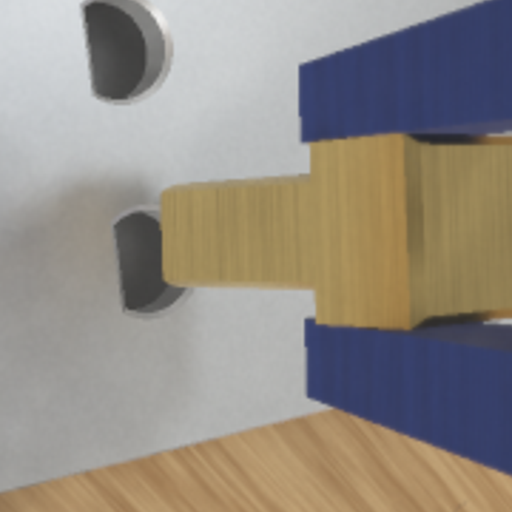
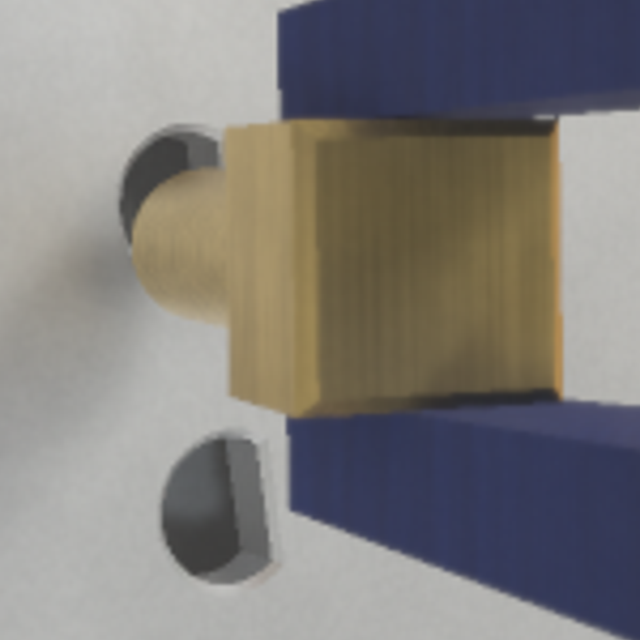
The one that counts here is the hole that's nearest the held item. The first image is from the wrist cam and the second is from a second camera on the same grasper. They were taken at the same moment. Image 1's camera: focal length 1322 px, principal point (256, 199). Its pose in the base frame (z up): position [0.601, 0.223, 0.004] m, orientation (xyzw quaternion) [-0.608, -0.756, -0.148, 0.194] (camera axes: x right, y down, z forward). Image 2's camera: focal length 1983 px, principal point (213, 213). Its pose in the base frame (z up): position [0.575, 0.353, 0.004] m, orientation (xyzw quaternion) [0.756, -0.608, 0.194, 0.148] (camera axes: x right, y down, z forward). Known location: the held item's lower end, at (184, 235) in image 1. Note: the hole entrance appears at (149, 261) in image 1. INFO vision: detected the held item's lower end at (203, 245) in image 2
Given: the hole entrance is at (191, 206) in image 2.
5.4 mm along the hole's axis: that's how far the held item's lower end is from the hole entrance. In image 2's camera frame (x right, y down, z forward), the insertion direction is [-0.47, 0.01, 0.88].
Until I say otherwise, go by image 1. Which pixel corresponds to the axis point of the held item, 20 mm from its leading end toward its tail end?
(303, 232)
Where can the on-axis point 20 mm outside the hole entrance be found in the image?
(230, 267)
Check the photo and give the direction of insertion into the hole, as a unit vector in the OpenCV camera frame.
[-0.47, 0.01, 0.88]
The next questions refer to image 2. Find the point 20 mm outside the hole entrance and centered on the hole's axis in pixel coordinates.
(325, 201)
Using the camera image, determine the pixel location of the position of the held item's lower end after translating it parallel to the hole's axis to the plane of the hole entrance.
(170, 245)
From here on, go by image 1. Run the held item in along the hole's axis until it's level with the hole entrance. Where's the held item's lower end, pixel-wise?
(164, 234)
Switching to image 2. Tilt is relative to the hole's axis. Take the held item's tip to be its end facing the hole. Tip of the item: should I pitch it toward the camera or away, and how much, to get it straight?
Toward, 11°
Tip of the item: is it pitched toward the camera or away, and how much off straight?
Away, 11°
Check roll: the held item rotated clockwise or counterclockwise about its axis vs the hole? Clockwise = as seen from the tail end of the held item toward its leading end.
Clockwise
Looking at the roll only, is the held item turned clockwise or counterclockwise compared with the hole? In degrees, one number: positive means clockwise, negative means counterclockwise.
7
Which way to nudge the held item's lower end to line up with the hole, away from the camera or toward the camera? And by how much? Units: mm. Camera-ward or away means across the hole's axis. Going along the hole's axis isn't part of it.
2 mm away
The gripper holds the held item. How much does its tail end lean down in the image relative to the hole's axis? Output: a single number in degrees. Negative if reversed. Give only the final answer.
1
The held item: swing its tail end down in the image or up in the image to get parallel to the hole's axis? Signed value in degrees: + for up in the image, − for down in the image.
1
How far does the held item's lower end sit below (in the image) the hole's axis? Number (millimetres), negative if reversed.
3
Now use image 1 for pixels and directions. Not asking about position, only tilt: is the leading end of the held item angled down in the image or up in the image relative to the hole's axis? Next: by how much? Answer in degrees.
2 degrees down
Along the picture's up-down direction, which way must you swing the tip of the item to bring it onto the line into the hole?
Upward
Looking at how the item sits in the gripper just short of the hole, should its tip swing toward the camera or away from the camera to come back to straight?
Its tip should swing 11° away from the camera.
